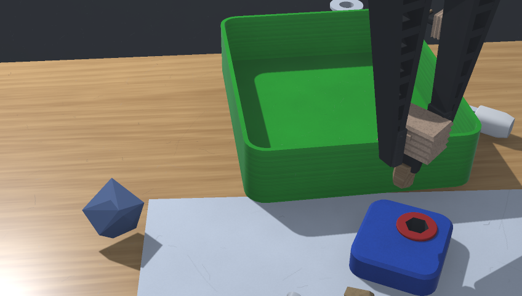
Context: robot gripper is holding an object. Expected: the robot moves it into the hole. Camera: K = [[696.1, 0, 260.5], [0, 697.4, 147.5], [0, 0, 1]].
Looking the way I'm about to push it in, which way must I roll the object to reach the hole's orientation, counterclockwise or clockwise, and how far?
Counterclockwise, 16°.
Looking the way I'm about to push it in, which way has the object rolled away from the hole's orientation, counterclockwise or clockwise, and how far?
Clockwise, 16°.
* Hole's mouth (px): (417, 225)
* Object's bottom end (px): (401, 183)
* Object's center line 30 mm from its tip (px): (414, 132)
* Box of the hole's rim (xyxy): [405, 217, 428, 233]
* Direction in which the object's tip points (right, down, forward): [-0.07, 0.80, 0.60]
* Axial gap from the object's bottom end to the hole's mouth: 0.027 m
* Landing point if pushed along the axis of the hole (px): (394, 224)
